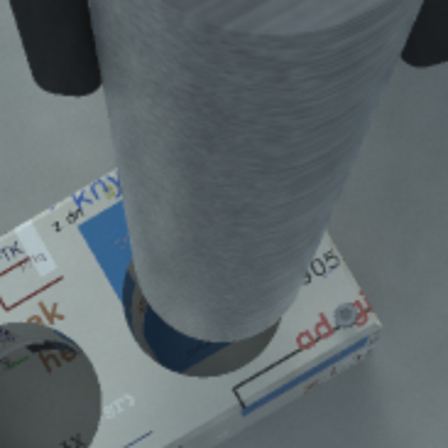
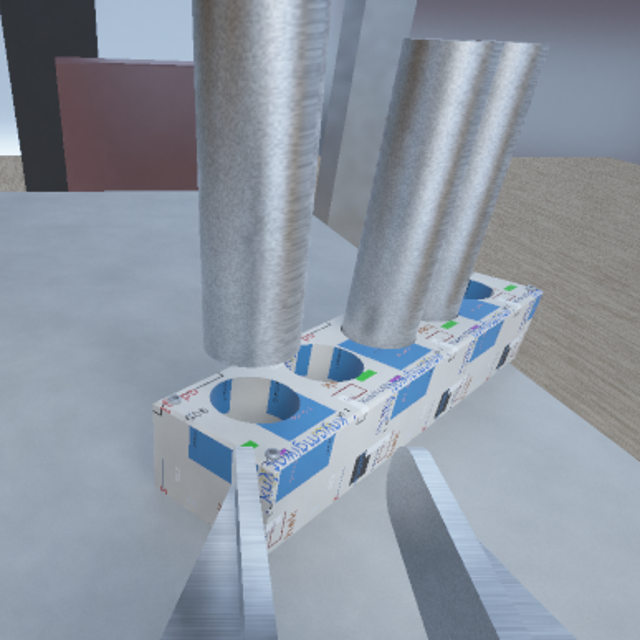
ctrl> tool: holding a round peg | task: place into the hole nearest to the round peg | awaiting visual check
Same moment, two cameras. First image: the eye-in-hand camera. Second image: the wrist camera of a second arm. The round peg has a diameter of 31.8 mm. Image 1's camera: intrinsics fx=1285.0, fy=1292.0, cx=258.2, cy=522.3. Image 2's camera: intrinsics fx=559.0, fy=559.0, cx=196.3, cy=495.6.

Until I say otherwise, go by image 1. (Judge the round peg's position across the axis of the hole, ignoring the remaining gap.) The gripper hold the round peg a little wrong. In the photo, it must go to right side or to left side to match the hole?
Left side

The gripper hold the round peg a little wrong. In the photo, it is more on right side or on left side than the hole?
Right side

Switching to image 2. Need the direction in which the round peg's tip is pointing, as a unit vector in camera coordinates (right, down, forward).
[0.04, 0.74, 0.67]

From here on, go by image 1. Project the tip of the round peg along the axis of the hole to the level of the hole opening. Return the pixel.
[226, 281]

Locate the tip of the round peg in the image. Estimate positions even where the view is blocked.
[220, 255]

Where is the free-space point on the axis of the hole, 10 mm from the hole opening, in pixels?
[200, 285]

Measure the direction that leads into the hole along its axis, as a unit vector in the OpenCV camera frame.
[0.02, 0.02, 1.00]

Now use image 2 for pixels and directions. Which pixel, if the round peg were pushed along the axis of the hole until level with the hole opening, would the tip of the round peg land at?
[245, 404]

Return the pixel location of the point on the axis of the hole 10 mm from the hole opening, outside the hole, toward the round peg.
[257, 373]

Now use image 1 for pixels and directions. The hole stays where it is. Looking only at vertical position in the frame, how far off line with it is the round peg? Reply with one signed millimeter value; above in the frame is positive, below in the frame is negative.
+3 mm

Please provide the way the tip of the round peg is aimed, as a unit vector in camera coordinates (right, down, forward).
[-0.06, 0.03, 1.00]

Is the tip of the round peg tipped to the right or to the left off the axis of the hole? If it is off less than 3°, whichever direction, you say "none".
Left

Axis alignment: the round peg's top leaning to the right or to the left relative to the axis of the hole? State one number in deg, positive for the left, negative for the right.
-5

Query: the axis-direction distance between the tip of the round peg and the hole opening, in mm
23 mm

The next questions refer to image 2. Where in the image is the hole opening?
[254, 398]

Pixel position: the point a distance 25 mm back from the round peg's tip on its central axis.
[253, 266]

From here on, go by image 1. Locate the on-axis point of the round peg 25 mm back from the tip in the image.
[224, 220]

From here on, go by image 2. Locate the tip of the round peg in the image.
[251, 343]

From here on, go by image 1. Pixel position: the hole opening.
[203, 295]
